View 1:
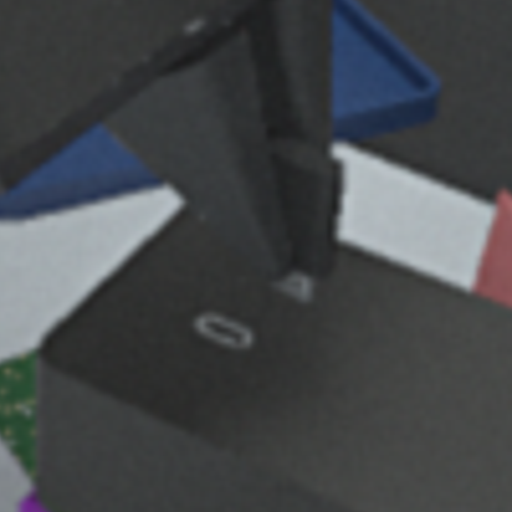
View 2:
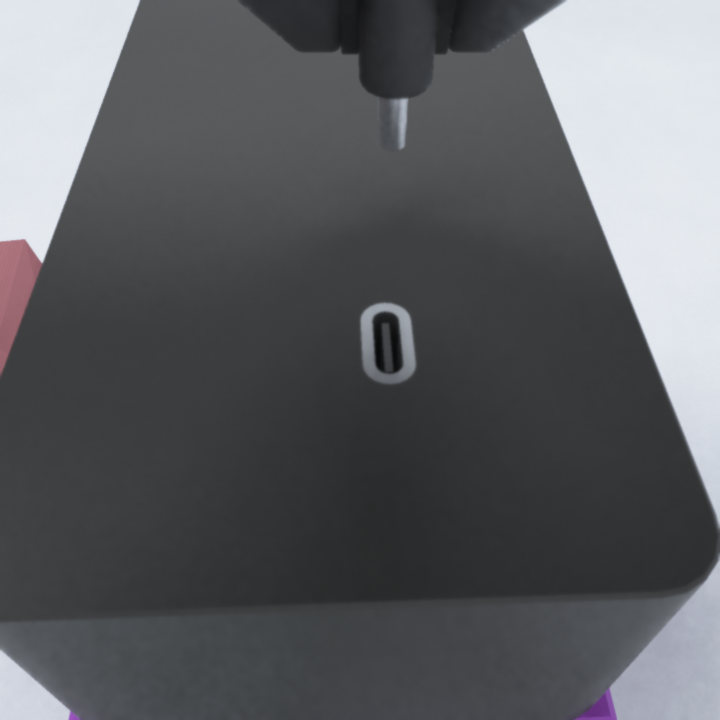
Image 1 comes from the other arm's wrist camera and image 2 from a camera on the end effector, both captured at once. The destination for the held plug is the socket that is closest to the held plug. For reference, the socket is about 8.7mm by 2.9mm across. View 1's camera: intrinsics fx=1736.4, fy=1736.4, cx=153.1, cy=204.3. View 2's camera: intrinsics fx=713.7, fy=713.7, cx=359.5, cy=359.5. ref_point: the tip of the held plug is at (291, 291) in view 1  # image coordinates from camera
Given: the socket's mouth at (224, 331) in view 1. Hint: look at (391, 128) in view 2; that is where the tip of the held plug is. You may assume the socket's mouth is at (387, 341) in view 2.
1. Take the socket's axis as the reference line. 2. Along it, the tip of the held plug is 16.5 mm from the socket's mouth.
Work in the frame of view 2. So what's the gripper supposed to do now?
Turn the held plug 2 degrees counterclockwise, as seen from its tail end. Move the held plug 13.0 mm towards the camera. Then slide it straight in.
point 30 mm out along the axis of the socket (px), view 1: (235, 204)
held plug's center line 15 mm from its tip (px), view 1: (298, 225)
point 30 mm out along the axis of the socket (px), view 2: (399, 60)
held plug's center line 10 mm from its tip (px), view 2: (395, 24)
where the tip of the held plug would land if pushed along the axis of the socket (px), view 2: (386, 257)
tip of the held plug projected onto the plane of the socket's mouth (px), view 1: (283, 359)

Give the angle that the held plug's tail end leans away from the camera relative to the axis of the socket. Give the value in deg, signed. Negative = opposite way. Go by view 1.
0
